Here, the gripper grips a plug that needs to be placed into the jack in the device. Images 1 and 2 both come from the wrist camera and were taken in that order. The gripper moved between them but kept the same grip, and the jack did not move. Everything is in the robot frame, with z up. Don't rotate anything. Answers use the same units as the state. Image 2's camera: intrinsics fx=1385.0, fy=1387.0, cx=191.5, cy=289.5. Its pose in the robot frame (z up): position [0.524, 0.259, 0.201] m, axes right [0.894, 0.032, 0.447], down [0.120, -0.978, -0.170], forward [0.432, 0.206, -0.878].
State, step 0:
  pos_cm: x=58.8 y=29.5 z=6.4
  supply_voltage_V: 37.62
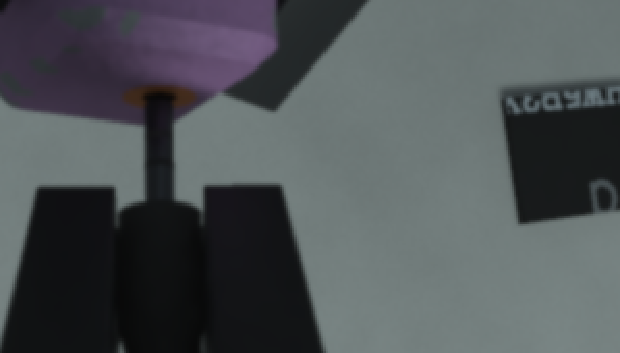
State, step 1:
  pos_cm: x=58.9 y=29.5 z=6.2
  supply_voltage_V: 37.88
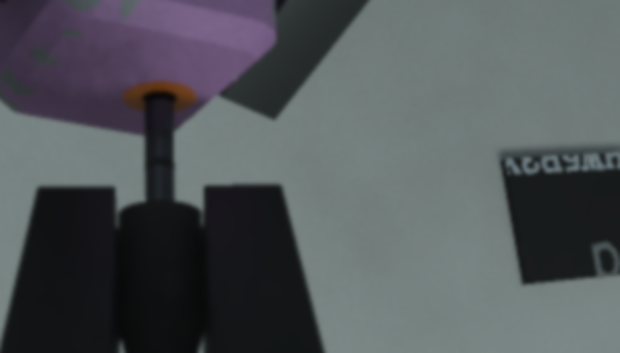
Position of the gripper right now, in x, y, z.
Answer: x=58.9 y=29.5 z=6.2
